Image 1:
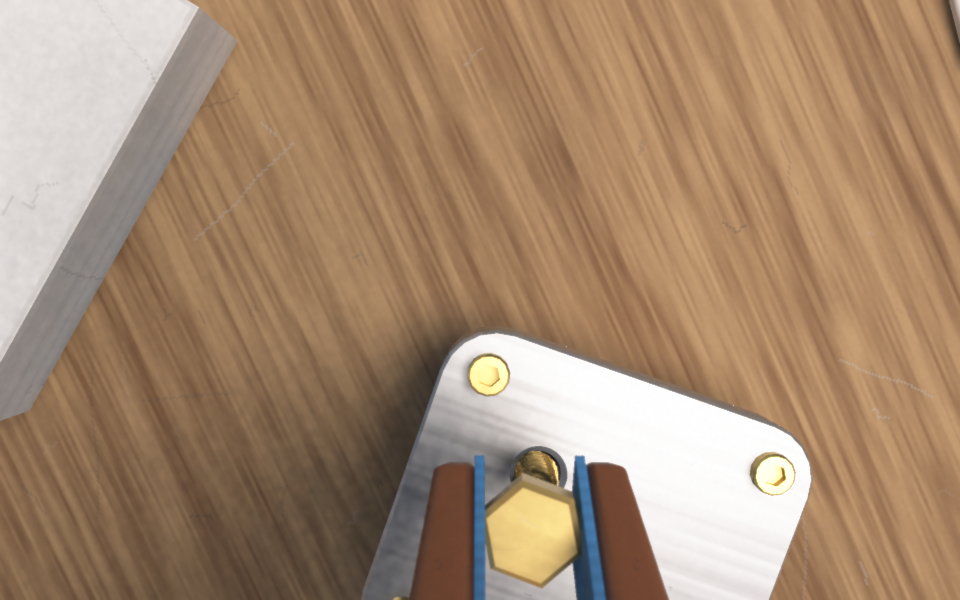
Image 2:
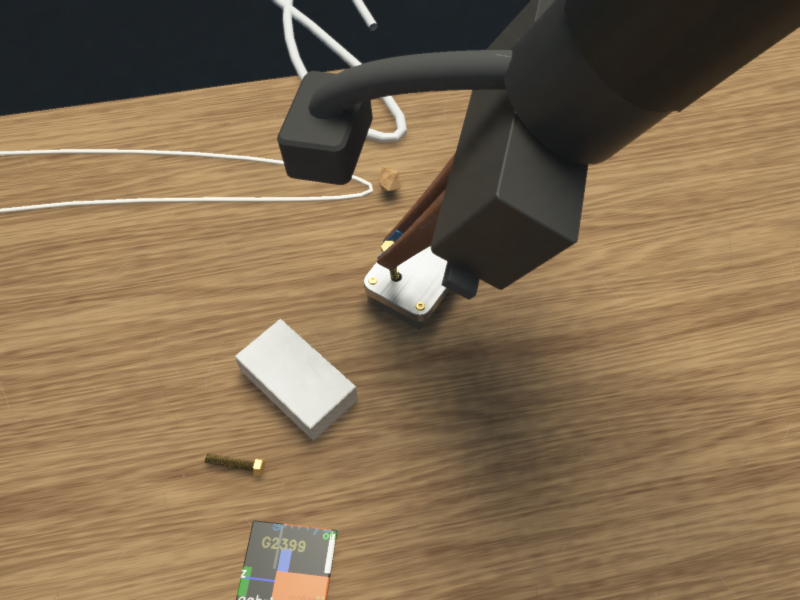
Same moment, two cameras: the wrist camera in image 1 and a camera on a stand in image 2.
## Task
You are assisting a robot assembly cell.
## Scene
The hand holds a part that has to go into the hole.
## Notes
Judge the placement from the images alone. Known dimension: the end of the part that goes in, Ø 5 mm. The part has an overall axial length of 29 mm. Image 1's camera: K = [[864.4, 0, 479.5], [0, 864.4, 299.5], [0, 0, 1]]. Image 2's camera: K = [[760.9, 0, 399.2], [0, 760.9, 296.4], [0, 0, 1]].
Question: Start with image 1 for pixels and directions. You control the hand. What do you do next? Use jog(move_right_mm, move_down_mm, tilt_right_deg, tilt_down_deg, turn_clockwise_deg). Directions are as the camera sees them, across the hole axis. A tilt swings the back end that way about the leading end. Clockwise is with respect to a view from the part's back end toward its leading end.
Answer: jog(0.4, 0.8, 4, 5, 0)
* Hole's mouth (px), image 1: (538, 474)
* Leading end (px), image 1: (536, 472)
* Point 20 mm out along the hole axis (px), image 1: (552, 529)
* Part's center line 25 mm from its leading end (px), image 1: (532, 523)
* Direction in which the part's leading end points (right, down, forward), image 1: [0.08, 0.02, 1.00]
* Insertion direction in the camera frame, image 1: [0.00, -0.06, 1.00]
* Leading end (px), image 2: (394, 275)
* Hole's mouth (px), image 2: (396, 276)
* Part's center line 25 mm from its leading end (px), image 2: (389, 251)
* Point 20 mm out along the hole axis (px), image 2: (395, 255)
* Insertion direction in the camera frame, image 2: [0.01, 0.53, 0.85]
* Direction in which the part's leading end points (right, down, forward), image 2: [0.10, 0.48, 0.87]
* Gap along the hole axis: 1.7 mm
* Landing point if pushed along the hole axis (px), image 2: (394, 277)
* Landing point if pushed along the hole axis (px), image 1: (535, 468)

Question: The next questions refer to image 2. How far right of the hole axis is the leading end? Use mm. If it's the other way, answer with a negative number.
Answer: -0.8

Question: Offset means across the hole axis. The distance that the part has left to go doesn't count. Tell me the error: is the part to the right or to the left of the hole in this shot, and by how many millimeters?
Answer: To the left, 0.8 millimeters

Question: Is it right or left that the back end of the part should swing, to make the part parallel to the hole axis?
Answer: Right
